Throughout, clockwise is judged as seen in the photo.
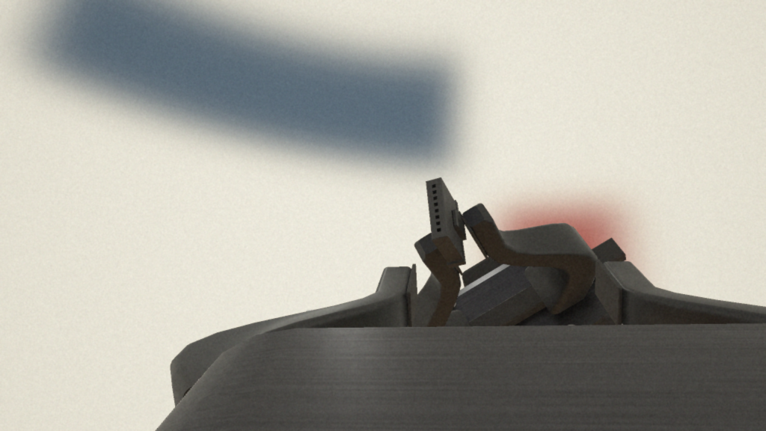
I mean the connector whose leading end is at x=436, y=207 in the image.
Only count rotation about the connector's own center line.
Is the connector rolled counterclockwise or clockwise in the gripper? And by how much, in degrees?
clockwise, 21 degrees
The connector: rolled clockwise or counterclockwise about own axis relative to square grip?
clockwise
